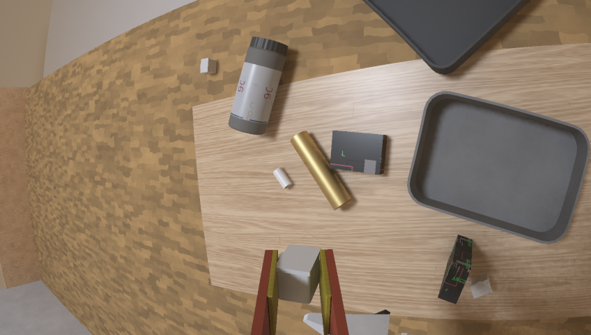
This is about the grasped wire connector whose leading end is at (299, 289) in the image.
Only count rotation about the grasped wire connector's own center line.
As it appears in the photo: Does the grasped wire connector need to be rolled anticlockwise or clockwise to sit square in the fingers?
Anticlockwise
